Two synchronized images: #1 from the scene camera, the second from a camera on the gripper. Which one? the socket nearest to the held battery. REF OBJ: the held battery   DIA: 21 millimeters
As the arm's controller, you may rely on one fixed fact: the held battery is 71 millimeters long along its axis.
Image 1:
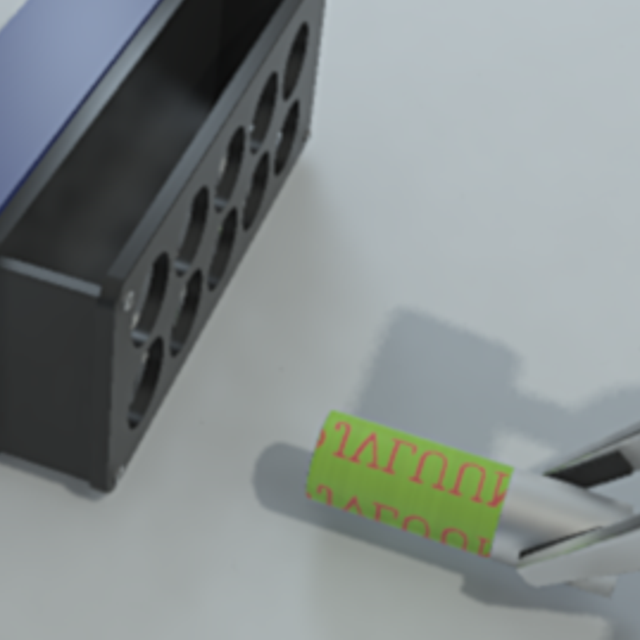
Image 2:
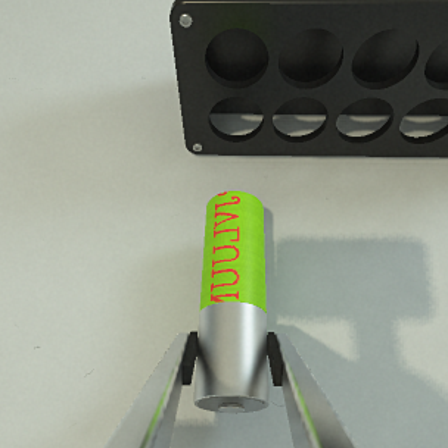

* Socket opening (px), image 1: [146, 382]
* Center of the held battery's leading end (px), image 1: [318, 453]
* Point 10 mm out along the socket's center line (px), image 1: [185, 395]
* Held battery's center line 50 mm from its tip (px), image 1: [533, 522]
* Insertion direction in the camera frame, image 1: [-0.93, -0.25, 0.27]
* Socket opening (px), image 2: [236, 120]
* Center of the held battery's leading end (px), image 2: [234, 209]
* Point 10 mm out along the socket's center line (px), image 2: [235, 137]
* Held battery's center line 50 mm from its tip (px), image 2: [232, 337]
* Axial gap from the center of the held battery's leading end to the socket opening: 43.1 mm
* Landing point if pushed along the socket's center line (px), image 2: [236, 130]
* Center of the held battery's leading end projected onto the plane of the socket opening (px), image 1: [145, 397]
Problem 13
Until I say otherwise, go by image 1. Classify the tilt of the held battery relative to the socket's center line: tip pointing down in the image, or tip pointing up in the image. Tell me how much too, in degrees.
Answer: Up, 0.1°
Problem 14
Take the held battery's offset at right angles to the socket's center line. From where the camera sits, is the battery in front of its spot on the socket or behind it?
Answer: behind
